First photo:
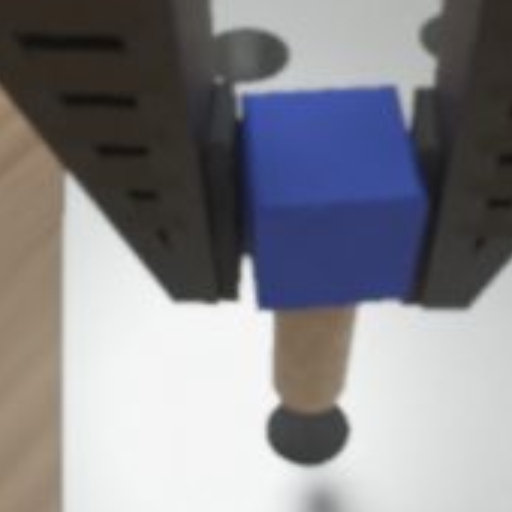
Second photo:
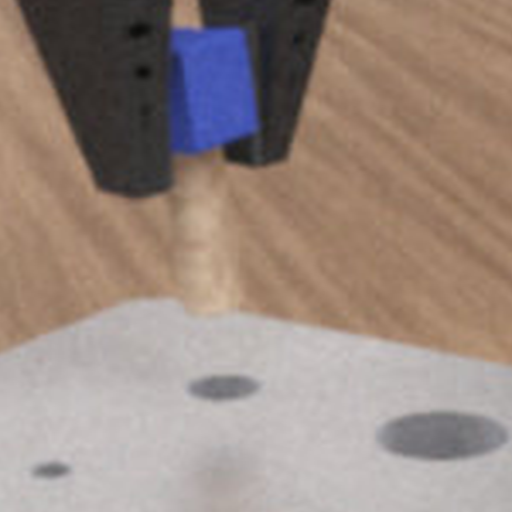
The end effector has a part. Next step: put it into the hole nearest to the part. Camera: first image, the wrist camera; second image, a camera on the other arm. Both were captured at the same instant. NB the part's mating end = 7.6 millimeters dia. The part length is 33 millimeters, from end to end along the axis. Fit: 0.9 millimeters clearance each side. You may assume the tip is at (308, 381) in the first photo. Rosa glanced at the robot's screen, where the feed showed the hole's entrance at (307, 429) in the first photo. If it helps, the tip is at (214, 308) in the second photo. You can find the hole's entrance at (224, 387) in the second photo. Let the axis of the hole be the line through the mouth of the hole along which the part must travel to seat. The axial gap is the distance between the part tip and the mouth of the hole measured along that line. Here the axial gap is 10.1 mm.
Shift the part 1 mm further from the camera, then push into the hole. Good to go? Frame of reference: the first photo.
No. Tilt the part's top 3° to the left and 5° further from the camera, pivoting on its tip. Then make that move, and push it straight in.

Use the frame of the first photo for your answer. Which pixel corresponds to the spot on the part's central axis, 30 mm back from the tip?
(327, 172)

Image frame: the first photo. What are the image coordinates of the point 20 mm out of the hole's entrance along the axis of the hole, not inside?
(308, 308)

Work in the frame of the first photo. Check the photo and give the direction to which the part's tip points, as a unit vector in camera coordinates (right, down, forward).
[-0.07, 0.55, 0.83]

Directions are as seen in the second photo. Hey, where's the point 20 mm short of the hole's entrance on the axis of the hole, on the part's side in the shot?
(215, 231)

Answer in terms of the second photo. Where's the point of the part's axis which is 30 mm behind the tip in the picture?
(177, 64)

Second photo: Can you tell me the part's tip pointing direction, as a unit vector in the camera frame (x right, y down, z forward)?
[0.09, 0.92, 0.39]

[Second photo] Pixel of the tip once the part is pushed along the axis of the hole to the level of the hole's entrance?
(218, 386)

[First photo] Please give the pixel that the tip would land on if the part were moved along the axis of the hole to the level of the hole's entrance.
(308, 437)
